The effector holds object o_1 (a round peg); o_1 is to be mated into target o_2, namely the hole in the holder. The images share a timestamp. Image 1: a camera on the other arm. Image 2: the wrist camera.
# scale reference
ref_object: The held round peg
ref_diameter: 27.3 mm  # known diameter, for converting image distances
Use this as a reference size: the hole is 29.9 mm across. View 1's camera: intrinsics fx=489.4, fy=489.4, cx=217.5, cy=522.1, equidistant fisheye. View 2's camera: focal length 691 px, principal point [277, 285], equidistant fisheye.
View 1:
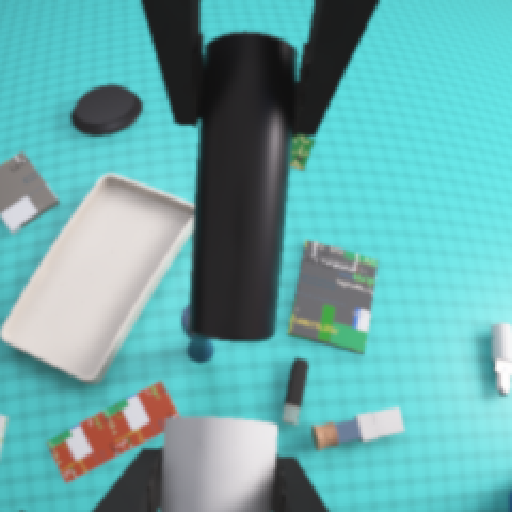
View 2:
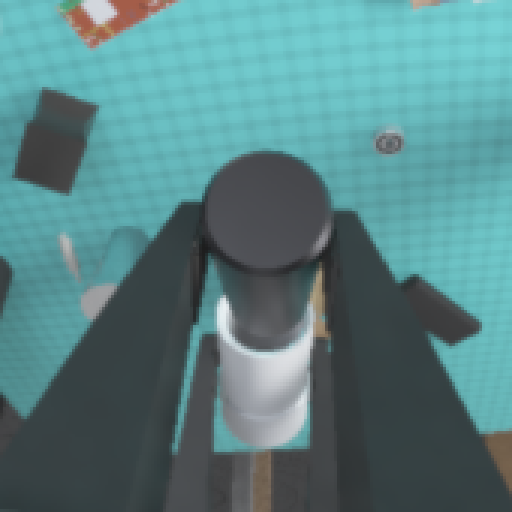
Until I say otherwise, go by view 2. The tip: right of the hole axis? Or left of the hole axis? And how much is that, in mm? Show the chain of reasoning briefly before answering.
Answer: Tip at [268, 297], hole at [265, 315]
Gap along the axis ≈ 27.2 mm
Pushed straight in, it lands at [267, 340]
Its miss has a component of 2.7 px right
Scale that way ≈ 2.7 px/mm
Offset = 2.7 / 2.7 = 1.0 mm
Answer: right, 1.0 mm

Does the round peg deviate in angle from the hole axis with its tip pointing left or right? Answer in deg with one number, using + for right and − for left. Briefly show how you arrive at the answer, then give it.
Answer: Tip at [268, 297]
50 mm back along its center line: [267, 261]
If it were straight, that would be at [270, 193]
The difference has a component of 1.7 px left
At about 3.71 px/mm, that's 1.7 / 3.71 = 0.5 mm
Its rear end leans asin(0.5 / 50) = 1° that way, so its tip points right
Answer: 1

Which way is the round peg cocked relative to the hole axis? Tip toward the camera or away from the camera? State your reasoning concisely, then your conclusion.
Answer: Tip at [268, 297]
50 mm back along its center line: [267, 261]
If it were straight, that would be at [270, 193]
The difference has a component of 57.9 px toward the camera
At about 2.79 px/mm, that's 57.9 / 2.79 = 20.8 mm
Its rear end leans asin(20.8 / 50) = 25° that way, so its tip points away from the camera
Answer: away

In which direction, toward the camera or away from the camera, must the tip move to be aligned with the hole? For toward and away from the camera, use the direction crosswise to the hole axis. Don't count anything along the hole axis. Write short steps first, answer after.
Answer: View 2: tip at [268, 297], hole at [265, 315]
View 1: tip at [231, 334], hole at [221, 422]
Let g be the gap along the axis, d the offset away from view 2's camera, and s the offset to the right in view 2
s ≈ 1.0 mm
In view 2 it looks 6.0 mm out along the axis: 0.56 g + 0.83 d = 6.0
In view 1 it looks 27.9 mm out along the axis: 1.0 g - 0.07 d = 27.9
Solving: g = 27.1 mm, d = -11.1 mm
Answer: away
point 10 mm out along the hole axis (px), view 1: [223, 392]
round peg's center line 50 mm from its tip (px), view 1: [242, 176]
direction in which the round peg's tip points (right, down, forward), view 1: [-0.06, 0.85, 0.53]
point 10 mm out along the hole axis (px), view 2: [265, 300]
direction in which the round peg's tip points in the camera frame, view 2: [-0.01, 0.20, 0.98]
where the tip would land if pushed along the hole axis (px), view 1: [225, 420]
